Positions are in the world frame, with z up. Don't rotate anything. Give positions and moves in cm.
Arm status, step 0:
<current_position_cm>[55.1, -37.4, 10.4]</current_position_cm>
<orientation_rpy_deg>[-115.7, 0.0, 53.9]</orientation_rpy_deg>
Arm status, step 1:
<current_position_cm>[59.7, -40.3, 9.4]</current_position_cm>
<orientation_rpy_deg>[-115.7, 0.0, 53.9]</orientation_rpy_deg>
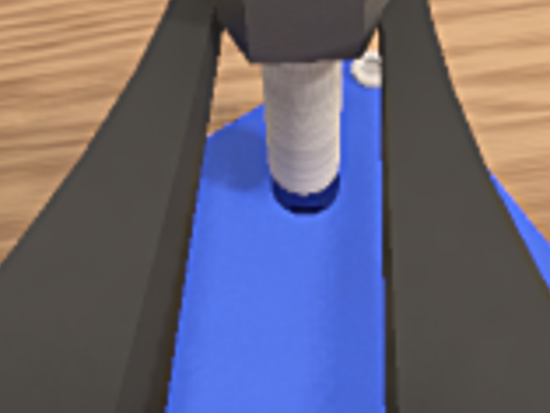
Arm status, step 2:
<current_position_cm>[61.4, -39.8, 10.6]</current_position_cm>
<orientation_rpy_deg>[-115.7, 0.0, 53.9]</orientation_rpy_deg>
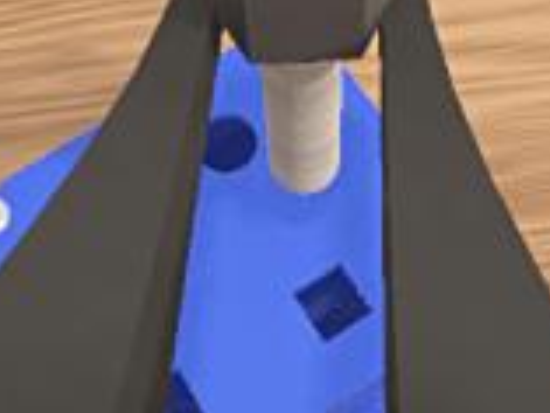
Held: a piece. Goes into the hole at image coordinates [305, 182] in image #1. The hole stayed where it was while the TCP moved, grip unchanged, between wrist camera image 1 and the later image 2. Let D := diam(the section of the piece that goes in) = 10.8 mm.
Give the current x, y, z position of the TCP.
[61.4, -39.8, 10.6]
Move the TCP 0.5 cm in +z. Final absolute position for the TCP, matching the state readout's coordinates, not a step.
[61.4, -39.8, 11.1]
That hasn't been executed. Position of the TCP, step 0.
[55.1, -37.4, 10.4]
